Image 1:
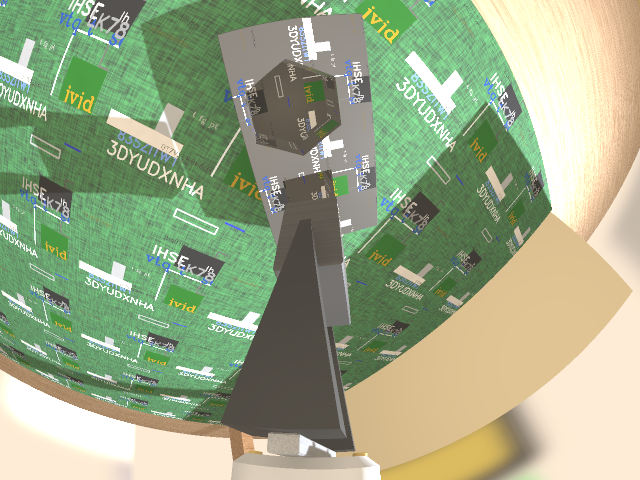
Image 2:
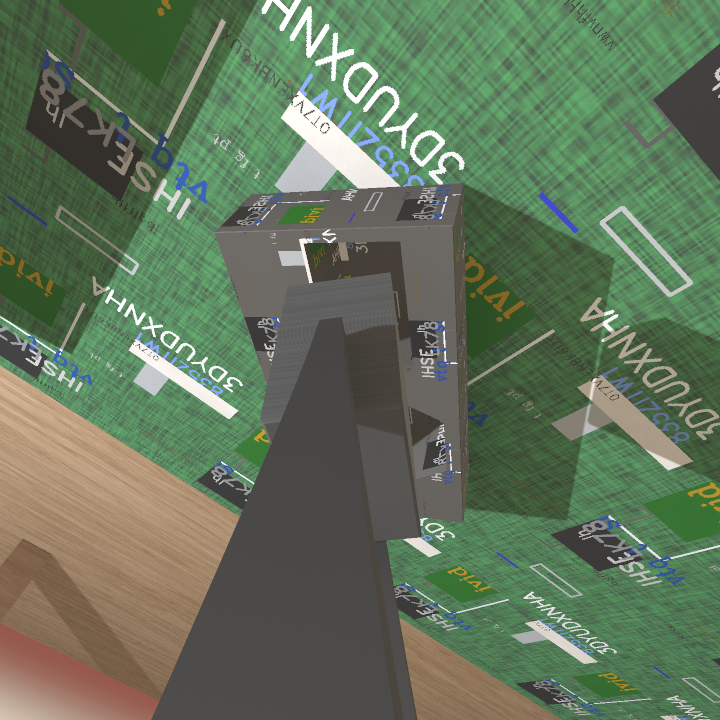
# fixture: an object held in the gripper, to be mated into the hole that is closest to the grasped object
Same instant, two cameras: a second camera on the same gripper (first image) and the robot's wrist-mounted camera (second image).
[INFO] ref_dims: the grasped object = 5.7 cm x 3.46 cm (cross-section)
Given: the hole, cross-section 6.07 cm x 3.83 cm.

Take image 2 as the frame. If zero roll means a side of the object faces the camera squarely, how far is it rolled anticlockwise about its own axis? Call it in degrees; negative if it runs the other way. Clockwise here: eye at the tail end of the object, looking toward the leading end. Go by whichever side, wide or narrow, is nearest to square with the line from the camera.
10

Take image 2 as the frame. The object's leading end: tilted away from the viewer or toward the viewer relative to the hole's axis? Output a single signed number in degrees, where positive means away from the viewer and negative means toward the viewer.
6

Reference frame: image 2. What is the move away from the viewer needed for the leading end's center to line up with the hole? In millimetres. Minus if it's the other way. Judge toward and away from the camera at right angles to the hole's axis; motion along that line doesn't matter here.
4.9

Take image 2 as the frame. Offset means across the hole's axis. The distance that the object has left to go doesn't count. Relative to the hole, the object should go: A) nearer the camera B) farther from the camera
B

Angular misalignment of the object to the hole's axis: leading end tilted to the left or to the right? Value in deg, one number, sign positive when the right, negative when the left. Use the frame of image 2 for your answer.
-13

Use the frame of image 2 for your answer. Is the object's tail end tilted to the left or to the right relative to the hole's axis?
Right
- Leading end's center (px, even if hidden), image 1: [317, 232]
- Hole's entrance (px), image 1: [313, 208]
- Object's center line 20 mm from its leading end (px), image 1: [317, 250]
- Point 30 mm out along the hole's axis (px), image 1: [322, 228]
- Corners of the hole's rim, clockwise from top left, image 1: [282, 181], [331, 169], [339, 230], [298, 242]
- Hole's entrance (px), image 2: [361, 309]
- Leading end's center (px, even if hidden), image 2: [352, 345]
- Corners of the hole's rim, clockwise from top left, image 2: [303, 243], [400, 241], [413, 367], [331, 363]
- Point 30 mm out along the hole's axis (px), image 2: [342, 354]
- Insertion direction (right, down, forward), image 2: [0.24, -0.63, 0.74]
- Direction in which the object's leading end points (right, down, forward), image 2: [0.00, -0.63, 0.77]
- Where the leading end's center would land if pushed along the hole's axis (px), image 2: [370, 302]
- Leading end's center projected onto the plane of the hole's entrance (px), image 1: [309, 212]

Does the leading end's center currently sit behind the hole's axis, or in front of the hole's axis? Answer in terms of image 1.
Behind
